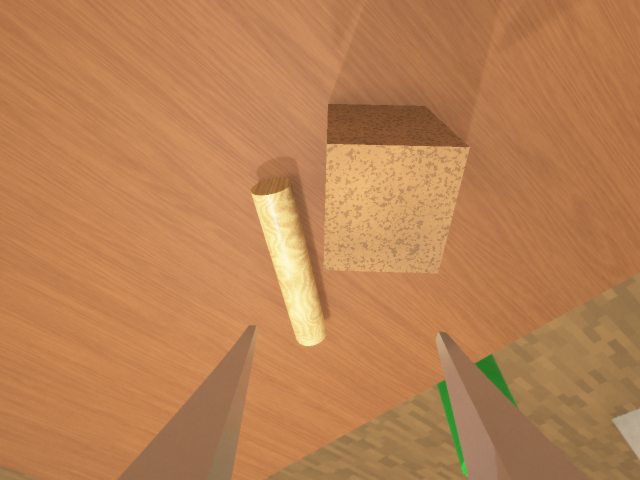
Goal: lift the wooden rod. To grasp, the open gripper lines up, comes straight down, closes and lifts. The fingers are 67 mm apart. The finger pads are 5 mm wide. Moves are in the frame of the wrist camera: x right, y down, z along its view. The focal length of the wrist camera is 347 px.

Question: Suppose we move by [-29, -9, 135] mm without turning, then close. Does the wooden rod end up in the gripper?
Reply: Yes
